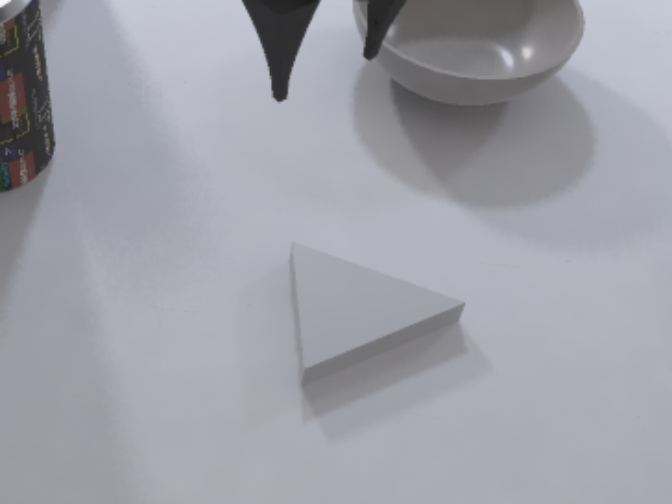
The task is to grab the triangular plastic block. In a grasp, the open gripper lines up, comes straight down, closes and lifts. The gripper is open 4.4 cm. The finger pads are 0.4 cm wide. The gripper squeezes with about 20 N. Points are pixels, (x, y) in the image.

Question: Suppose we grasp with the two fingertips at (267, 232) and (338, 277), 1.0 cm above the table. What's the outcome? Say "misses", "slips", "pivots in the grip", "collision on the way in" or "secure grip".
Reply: collision on the way in
